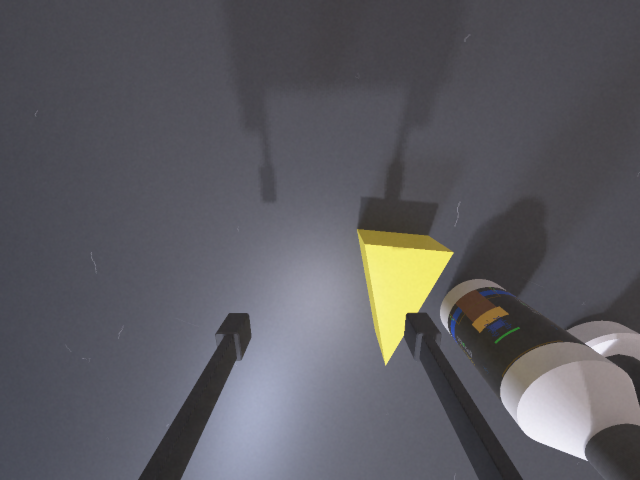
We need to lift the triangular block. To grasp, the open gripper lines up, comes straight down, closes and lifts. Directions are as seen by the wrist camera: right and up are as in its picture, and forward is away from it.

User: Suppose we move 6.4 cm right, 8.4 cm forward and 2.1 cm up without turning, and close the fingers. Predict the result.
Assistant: It's held firmly, and lifts cleanly.

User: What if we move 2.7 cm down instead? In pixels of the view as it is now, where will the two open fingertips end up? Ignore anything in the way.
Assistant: (250, 379) and (404, 379)

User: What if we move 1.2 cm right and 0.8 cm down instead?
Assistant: (273, 341) and (427, 341)

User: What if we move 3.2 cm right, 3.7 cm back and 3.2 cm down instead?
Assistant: (311, 448) and (531, 451)

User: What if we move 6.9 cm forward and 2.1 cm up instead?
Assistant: (275, 268) and (374, 267)

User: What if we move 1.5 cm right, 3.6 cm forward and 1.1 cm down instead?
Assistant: (289, 323) and (408, 323)

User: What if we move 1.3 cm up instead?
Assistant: (250, 300) and (404, 299)

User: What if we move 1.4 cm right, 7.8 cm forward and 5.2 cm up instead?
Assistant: (293, 230) and (388, 229)

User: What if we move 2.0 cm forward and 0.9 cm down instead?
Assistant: (260, 328) and (392, 328)
